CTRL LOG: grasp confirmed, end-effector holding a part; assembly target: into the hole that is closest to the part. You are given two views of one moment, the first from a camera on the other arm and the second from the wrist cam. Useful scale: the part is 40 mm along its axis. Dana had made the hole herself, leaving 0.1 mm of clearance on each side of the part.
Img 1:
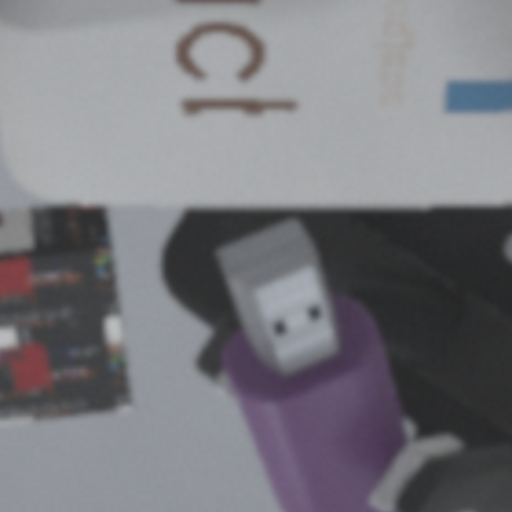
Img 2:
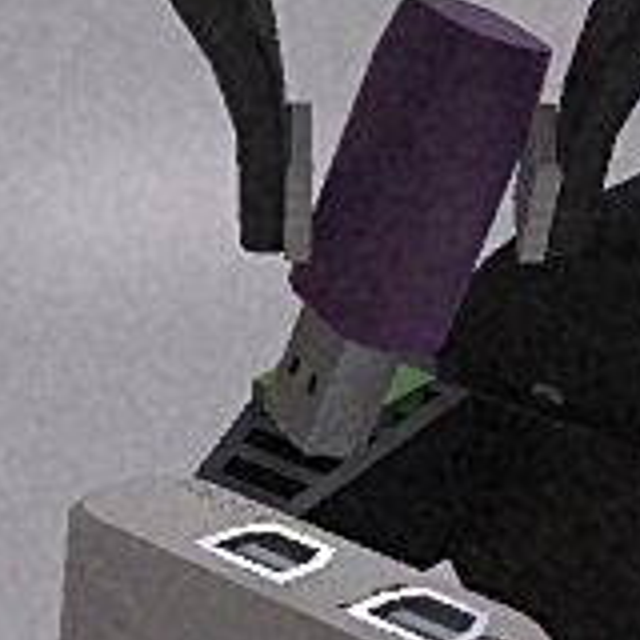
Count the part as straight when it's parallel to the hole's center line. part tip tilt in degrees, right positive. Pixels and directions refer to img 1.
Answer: -13
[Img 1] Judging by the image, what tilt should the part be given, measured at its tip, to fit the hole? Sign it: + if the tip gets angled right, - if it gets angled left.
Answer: 13°
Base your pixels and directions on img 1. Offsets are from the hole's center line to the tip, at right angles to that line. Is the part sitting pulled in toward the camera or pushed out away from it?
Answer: Pulled in toward the camera, 2.4 mm.
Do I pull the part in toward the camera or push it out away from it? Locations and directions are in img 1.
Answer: Push it out away from the camera, 2.4 mm.
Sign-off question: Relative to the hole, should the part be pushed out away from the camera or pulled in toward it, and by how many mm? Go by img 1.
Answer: Out away from the camera, 2.4 mm
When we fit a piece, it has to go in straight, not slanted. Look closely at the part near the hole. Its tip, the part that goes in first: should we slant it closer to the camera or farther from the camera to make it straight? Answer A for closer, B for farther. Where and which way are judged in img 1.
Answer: A
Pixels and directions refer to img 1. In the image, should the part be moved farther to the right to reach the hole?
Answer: No
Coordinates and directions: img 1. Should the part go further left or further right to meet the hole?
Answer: left
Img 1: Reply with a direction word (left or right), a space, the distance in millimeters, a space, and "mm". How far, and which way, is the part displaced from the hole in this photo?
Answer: right 1.5 mm
